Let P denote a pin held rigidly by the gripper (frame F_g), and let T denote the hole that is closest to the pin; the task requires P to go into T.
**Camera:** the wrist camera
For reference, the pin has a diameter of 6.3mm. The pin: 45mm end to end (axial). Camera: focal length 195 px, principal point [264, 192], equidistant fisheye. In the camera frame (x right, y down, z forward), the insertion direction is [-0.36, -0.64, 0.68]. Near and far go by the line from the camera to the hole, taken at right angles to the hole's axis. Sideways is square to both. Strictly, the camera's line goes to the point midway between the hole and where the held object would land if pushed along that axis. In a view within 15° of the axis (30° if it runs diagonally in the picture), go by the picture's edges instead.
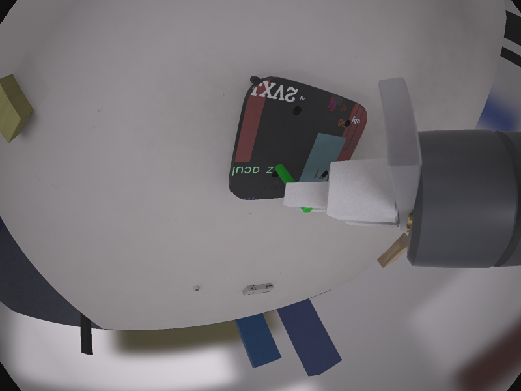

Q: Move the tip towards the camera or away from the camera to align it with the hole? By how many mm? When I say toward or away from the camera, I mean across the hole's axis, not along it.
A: 11.6 mm away
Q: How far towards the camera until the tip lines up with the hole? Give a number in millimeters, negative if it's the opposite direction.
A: -11.6
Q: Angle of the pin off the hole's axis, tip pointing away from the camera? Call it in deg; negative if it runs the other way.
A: 4
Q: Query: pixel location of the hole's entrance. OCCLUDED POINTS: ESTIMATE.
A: [276, 174]
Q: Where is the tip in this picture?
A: [278, 167]
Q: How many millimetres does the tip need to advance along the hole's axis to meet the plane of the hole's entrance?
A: 7.6 mm
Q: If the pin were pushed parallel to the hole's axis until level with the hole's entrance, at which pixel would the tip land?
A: [274, 161]
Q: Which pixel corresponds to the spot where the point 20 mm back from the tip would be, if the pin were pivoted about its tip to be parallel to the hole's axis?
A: [291, 184]
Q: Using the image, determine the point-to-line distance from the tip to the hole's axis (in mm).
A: 12.4
